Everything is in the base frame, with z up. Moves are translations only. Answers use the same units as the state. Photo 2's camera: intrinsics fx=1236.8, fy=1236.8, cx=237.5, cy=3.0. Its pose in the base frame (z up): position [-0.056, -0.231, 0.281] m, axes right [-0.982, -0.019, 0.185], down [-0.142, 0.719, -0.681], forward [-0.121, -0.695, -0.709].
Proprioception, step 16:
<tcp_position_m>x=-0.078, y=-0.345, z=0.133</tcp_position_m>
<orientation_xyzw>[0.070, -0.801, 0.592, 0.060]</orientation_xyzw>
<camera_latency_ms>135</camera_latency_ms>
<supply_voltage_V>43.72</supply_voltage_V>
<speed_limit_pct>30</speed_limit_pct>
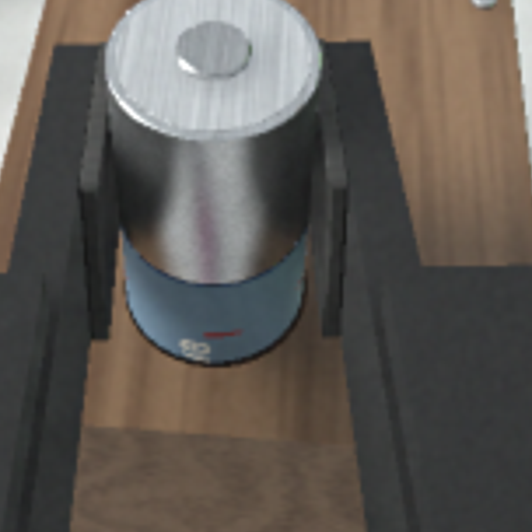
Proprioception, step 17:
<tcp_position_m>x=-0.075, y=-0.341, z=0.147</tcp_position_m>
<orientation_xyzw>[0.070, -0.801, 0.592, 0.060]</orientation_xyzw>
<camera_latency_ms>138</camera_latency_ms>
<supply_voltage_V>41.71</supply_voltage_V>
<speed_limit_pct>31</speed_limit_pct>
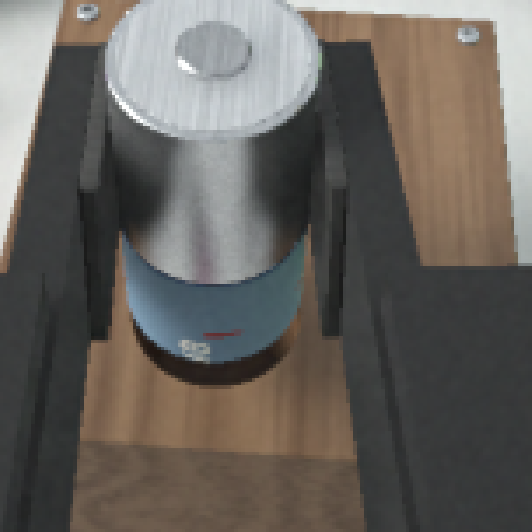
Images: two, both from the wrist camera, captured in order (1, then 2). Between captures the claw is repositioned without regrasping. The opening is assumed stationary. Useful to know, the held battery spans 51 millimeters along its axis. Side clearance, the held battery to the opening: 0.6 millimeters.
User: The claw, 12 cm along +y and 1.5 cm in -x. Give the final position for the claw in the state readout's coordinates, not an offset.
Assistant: x=-0.090, y=-0.221, z=0.147
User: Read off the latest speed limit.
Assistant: 31%
